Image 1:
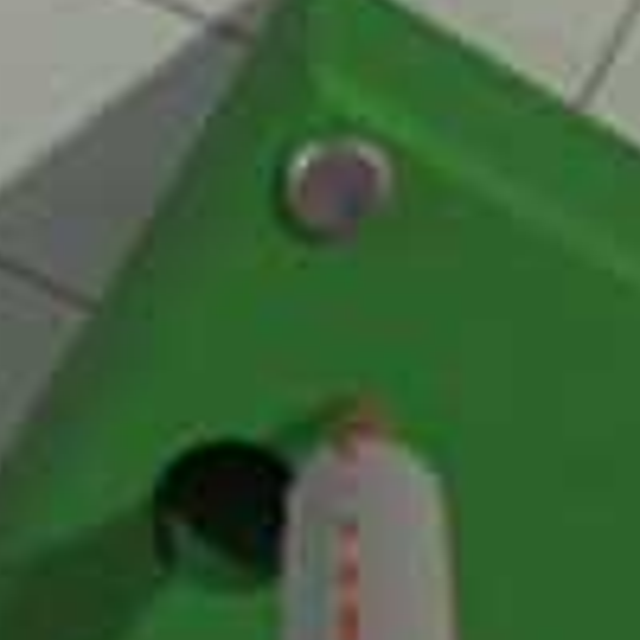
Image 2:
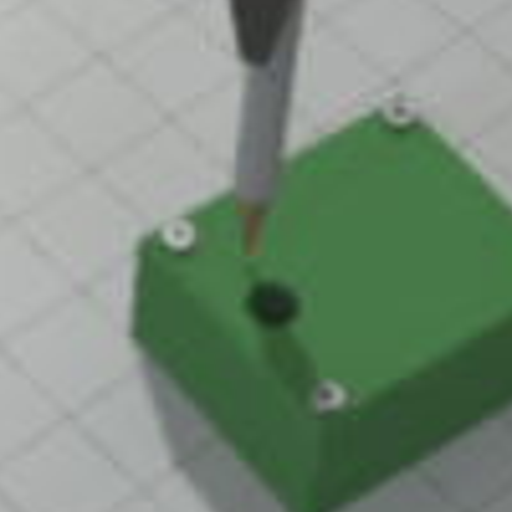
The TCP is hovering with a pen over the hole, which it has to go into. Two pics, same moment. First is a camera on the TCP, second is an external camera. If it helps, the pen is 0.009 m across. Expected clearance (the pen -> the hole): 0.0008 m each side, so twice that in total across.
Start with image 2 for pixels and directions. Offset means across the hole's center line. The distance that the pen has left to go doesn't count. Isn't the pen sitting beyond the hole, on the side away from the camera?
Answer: Yes
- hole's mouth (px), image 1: [230, 517]
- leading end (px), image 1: [361, 396]
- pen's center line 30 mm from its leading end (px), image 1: [366, 573]
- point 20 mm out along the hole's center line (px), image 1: [221, 637]
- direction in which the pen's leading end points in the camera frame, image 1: [0.02, -0.40, 0.92]
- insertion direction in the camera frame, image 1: [0.02, -0.40, 0.92]
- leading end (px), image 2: [246, 252]
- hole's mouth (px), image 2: [272, 304]
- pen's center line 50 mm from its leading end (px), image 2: [269, 80]
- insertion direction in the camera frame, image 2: [-0.06, 0.66, 0.75]
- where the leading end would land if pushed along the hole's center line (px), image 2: [245, 257]
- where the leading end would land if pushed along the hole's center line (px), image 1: [360, 388]
